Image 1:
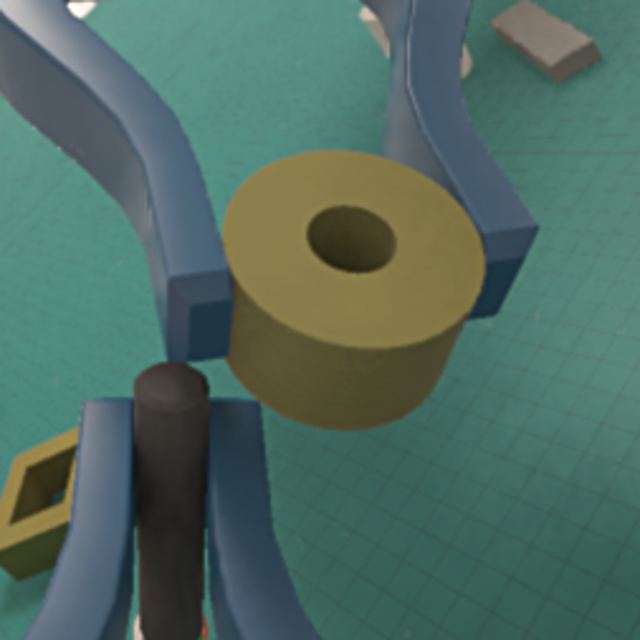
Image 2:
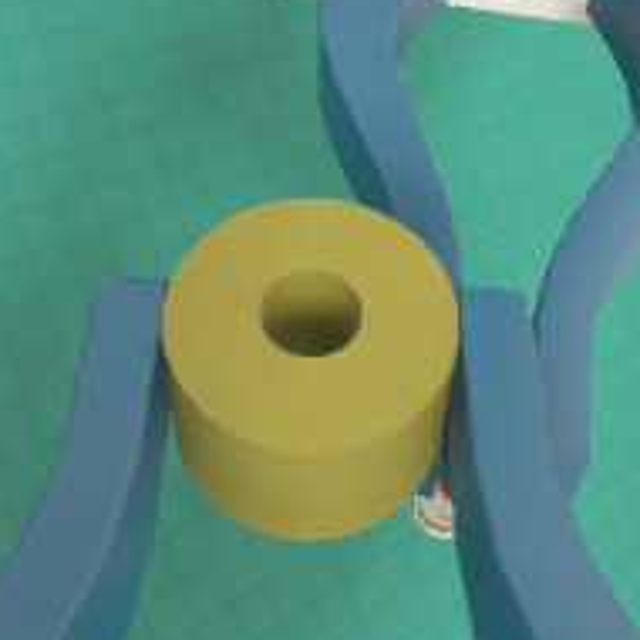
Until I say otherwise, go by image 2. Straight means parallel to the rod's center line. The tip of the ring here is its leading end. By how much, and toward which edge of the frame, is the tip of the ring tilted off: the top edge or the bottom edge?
20° toward the bottom edge

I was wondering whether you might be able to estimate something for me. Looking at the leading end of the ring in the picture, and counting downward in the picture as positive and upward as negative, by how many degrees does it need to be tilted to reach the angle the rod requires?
-20°

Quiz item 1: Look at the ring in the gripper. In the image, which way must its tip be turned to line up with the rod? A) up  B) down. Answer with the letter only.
A

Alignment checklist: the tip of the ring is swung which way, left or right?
left

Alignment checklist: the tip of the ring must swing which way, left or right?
right

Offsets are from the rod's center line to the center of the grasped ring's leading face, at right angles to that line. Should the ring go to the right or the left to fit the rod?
It should go to the right.

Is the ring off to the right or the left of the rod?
It's off to the left.
